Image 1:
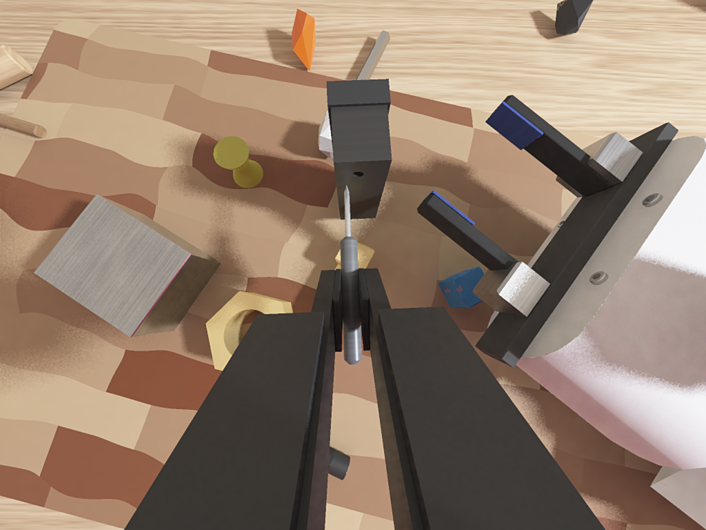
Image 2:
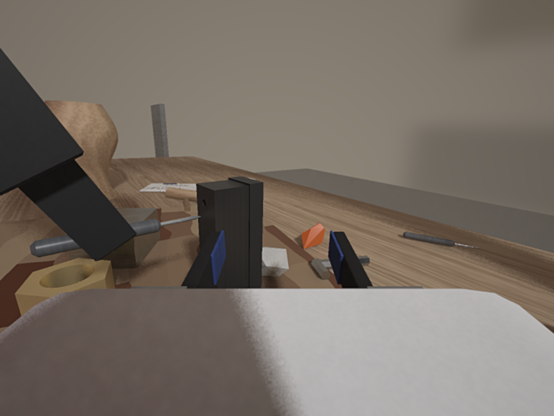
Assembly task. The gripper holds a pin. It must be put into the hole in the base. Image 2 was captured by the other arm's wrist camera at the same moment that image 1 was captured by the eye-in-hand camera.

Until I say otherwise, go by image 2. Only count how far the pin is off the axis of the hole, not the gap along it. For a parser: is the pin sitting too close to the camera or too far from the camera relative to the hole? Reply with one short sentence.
It is too far from the camera.
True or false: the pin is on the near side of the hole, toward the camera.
False
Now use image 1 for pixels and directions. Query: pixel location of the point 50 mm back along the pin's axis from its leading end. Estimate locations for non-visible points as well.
(351, 316)
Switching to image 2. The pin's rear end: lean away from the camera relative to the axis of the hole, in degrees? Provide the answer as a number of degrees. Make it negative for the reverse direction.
1
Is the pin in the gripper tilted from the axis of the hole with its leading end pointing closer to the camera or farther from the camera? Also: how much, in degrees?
Closer, 1°
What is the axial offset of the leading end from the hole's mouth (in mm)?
0.2 mm
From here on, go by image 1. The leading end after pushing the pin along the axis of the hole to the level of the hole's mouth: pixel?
(346, 184)
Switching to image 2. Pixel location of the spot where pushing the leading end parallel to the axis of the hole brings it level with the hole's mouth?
(201, 216)
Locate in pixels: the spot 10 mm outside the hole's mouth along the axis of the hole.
(184, 206)
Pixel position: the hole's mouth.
(204, 203)
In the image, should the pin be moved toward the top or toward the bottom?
Top
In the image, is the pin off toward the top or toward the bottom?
Bottom
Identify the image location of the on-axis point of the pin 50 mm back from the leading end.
(85, 239)
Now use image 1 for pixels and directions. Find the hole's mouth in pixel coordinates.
(357, 174)
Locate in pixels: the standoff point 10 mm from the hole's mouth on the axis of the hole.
(359, 201)
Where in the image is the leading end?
(346, 185)
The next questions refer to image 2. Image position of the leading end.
(200, 216)
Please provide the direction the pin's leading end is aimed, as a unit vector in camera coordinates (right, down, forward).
[0.76, -0.17, 0.63]
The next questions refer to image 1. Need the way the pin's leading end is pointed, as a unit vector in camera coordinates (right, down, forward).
[-0.04, -0.99, 0.15]
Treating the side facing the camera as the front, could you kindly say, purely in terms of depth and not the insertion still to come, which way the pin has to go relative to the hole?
Toward the front
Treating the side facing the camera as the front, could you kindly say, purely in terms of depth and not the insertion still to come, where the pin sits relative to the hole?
Behind it
